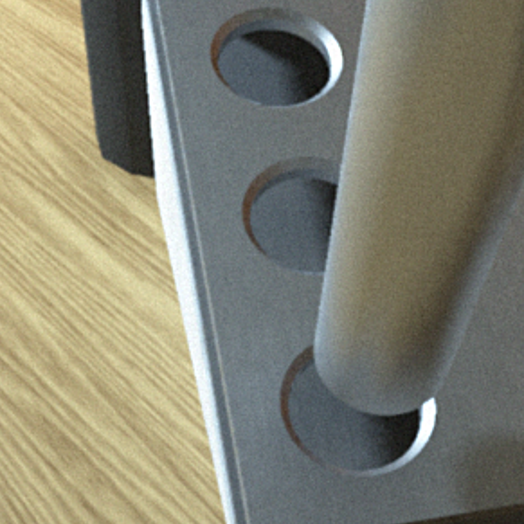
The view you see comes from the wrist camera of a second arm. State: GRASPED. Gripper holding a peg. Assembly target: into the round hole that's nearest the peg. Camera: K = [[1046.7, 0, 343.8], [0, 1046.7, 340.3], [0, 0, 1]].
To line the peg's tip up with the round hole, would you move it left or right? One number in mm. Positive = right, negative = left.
-1.4
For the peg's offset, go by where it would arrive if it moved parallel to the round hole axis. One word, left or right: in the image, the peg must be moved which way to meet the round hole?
left
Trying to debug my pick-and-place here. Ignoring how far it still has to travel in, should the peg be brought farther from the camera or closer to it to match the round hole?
Closer
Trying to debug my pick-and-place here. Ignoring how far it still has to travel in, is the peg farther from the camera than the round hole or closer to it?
Farther
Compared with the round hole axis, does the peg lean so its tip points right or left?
Right
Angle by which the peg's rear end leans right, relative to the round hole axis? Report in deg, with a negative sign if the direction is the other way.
-2
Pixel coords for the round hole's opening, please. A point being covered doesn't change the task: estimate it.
(357, 402)
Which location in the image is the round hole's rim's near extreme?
(336, 462)
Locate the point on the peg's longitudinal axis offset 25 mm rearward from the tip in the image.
(398, 293)
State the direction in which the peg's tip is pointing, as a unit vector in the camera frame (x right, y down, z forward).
[-0.10, 0.49, 0.87]
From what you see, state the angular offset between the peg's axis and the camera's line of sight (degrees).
29
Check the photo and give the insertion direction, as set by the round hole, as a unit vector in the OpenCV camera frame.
[-0.13, 0.47, 0.87]
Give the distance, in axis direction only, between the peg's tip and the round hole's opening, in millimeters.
13.7
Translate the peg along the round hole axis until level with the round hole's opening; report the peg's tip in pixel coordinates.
(370, 386)
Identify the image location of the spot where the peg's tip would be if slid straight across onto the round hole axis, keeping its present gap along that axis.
(367, 374)
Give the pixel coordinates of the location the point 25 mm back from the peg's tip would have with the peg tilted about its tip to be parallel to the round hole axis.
(403, 296)
